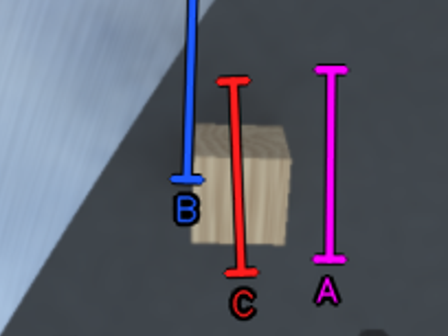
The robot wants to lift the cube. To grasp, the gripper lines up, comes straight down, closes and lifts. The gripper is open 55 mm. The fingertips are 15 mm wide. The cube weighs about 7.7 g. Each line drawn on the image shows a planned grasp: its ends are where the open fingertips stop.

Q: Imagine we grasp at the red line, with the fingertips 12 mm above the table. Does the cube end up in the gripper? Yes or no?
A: Yes
